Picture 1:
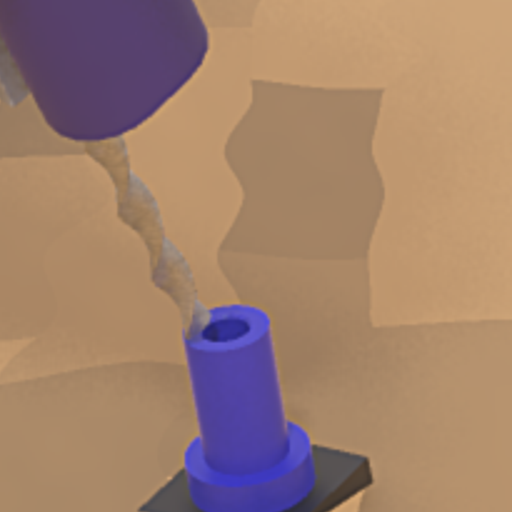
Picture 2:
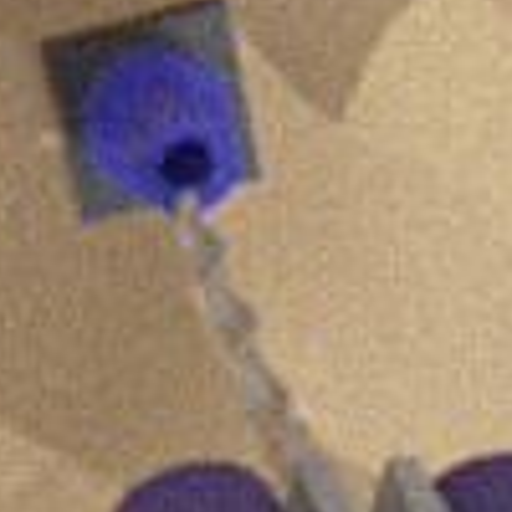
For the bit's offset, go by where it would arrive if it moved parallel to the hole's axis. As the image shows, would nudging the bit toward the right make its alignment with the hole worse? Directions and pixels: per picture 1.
No

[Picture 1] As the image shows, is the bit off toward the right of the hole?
No

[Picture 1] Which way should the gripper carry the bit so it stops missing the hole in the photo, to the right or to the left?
It should carry it to the right.

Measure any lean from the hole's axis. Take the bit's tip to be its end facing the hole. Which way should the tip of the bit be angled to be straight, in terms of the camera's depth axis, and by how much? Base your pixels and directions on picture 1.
Toward the camera, 17°

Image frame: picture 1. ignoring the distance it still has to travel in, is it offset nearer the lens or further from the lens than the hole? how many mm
nearer the lens, 1.7 mm

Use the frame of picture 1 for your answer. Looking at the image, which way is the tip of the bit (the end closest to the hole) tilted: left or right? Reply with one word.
right
